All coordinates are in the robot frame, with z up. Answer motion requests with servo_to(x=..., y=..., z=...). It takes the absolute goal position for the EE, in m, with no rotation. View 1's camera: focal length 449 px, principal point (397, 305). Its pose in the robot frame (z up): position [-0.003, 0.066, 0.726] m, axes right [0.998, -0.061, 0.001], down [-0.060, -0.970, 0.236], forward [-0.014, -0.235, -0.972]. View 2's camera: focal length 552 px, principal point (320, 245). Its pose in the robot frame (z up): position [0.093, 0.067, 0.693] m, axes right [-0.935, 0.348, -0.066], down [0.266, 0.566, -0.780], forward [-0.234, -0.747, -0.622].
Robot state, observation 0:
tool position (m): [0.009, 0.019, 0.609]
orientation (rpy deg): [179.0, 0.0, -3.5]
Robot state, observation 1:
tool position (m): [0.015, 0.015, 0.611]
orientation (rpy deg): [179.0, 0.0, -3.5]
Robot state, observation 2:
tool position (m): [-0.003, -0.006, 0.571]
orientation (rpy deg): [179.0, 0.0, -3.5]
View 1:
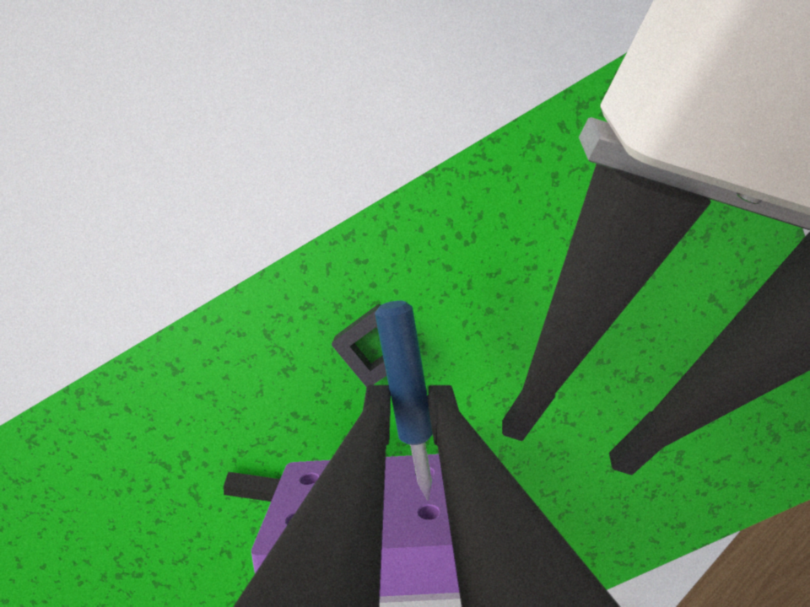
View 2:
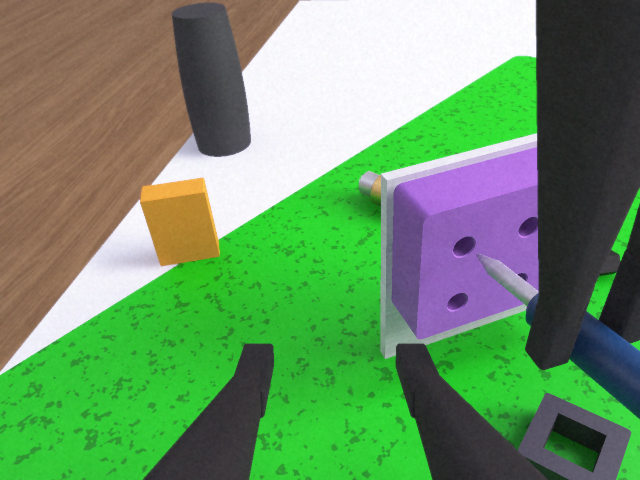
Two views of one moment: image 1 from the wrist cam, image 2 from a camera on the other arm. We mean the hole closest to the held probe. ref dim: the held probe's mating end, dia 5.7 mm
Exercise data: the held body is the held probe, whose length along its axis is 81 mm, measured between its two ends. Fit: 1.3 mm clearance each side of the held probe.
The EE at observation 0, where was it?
[0.009, 0.019, 0.609]
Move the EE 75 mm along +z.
servo_to(x=-0.003, y=-0.006, z=0.646)
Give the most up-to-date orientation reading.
[179.0, 0.0, -3.5]
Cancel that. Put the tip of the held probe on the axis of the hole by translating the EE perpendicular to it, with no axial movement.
servo_to(x=-0.003, y=-0.006, z=0.569)
